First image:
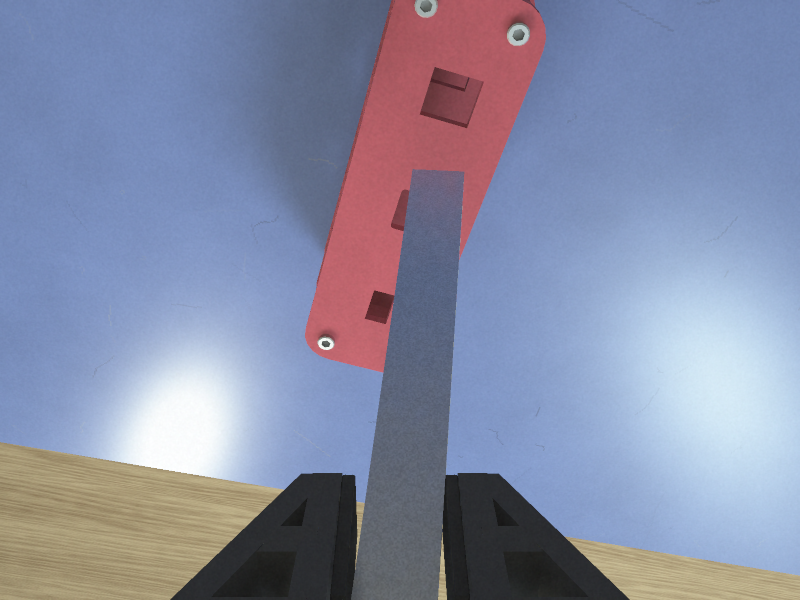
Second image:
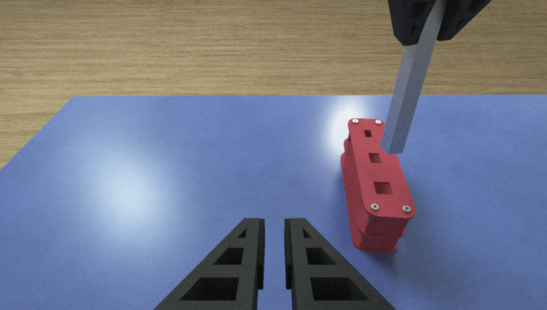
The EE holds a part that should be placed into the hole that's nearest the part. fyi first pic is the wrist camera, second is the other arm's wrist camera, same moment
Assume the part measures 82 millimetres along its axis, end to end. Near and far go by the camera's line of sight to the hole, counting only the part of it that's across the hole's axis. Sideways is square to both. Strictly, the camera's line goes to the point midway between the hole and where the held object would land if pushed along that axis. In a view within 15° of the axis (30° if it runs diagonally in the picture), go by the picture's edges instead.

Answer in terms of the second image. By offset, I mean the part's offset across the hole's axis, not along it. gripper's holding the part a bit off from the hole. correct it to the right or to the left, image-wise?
to the right
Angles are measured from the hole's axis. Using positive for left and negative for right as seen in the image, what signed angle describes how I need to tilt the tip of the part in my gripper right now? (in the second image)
4°
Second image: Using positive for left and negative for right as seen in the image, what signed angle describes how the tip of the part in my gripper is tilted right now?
-4°
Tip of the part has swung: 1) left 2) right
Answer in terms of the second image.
2
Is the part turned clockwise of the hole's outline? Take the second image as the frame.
No.
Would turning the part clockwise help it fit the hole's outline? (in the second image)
Yes.
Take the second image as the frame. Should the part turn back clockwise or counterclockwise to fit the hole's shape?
clockwise
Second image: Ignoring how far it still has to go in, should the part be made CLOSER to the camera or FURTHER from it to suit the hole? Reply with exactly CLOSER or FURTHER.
CLOSER
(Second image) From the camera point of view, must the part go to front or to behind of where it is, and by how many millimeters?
To front, 7 mm
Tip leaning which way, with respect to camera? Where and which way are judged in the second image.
Toward the camera.
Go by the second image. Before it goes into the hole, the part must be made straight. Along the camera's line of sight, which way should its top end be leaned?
Toward the camera
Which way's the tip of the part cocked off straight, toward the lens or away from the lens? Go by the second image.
Toward
